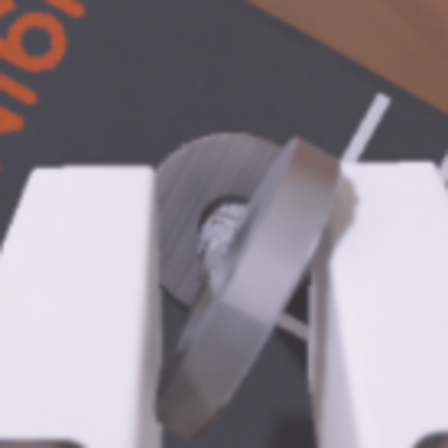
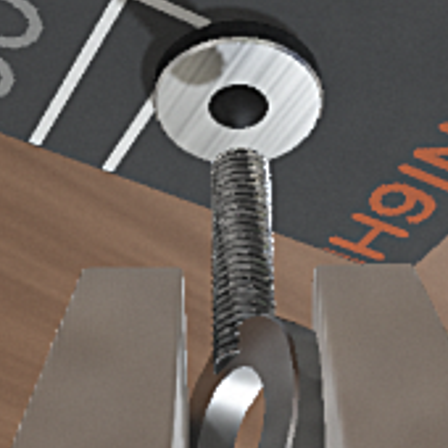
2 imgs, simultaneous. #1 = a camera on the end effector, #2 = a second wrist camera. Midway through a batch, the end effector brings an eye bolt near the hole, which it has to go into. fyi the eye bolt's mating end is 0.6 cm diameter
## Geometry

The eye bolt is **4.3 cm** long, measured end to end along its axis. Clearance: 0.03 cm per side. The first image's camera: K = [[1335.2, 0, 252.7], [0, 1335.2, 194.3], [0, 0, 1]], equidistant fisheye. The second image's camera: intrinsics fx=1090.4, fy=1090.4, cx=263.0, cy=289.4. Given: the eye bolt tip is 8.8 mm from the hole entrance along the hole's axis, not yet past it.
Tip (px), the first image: (233, 236)
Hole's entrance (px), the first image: (231, 227)
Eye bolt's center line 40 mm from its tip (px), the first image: (245, 307)
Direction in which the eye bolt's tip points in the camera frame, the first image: [-0.03, -0.08, 1.00]
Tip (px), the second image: (240, 166)
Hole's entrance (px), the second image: (238, 107)
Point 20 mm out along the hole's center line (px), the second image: (242, 249)
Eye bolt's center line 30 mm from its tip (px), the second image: (246, 418)
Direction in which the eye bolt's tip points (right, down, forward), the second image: [-0.03, -0.79, 0.61]
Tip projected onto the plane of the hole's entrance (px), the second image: (238, 107)
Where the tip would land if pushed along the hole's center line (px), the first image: (231, 226)
